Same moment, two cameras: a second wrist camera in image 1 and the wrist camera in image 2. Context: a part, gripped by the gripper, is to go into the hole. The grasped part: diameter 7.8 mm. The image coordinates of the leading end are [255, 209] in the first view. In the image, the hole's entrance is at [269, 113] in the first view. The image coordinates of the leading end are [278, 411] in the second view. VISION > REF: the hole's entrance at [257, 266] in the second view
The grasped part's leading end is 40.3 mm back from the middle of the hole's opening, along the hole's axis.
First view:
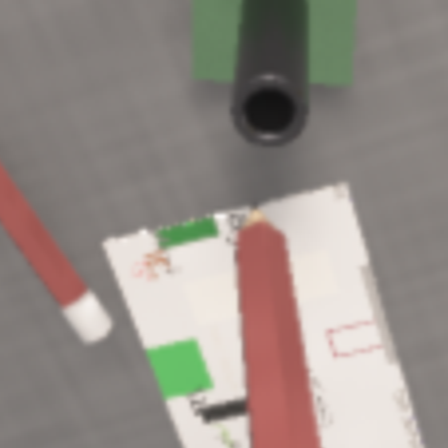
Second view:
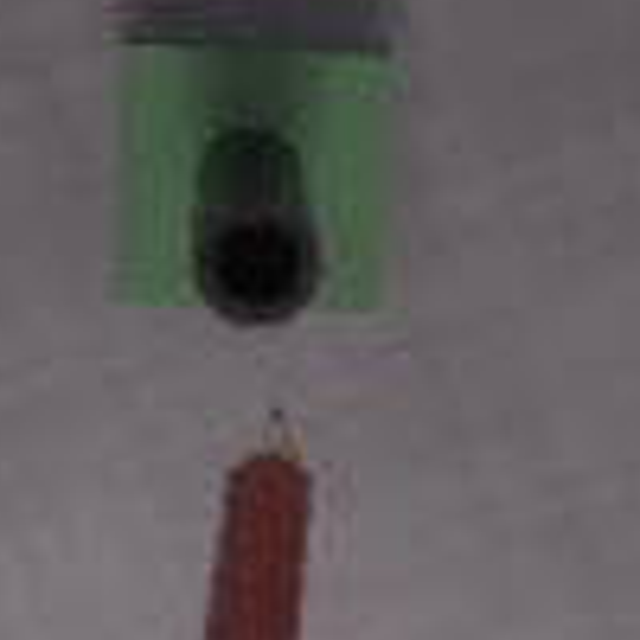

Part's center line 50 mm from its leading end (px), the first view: [272, 349]
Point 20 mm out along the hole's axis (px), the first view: [266, 168]
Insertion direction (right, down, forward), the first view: [0.00, -0.57, 0.82]
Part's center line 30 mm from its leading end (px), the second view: [258, 580]
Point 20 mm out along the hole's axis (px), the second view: [260, 312]
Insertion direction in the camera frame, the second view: [0.00, -0.45, 0.89]
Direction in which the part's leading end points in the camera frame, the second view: [0.07, -0.59, 0.80]
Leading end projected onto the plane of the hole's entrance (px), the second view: [268, 303]
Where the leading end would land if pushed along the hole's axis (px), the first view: [262, 91]
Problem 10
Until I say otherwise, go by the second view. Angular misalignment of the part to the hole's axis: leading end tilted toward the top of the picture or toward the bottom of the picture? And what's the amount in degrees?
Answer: Up, 10 deg
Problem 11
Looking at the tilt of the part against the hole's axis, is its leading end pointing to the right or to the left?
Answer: Right
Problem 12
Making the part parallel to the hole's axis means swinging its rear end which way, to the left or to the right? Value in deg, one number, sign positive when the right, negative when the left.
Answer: +4
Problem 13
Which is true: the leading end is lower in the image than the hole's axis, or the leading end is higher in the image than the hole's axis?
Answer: Lower
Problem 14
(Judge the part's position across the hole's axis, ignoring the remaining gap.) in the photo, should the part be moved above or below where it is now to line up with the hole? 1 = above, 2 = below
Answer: 1
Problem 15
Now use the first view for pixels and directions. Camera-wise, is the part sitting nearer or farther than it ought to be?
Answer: nearer
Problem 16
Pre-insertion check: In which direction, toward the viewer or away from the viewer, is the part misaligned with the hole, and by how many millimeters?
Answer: Toward the viewer, 3.8 mm
